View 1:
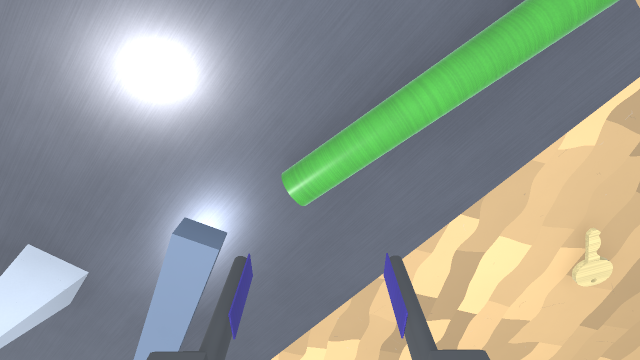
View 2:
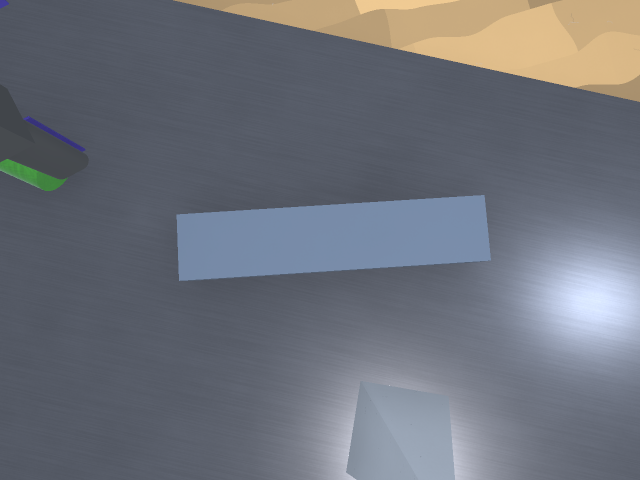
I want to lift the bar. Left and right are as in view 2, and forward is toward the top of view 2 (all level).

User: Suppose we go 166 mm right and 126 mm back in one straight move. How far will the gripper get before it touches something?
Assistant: About 161 mm
